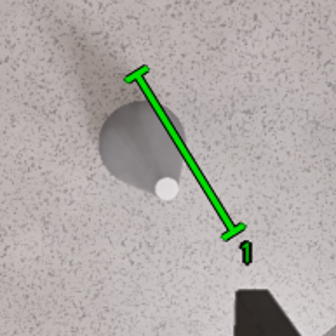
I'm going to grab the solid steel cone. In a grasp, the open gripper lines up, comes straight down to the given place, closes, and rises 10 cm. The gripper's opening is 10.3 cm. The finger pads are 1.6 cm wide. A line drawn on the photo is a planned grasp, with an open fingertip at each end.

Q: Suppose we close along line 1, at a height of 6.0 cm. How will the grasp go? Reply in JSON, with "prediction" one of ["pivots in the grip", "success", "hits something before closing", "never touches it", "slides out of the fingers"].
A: {"prediction": "slides out of the fingers"}
